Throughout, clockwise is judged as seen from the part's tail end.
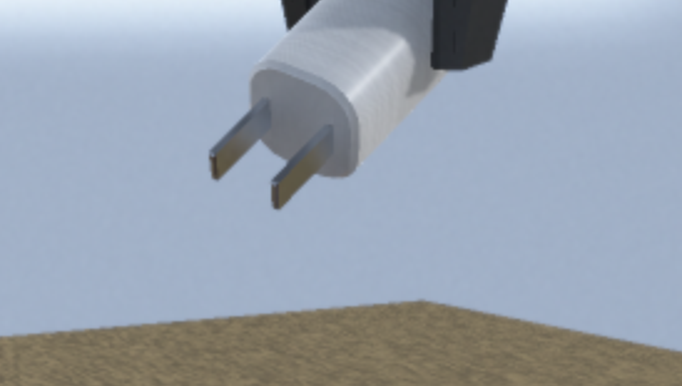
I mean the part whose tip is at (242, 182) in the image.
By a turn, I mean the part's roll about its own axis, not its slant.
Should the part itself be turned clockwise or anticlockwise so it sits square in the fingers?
clockwise
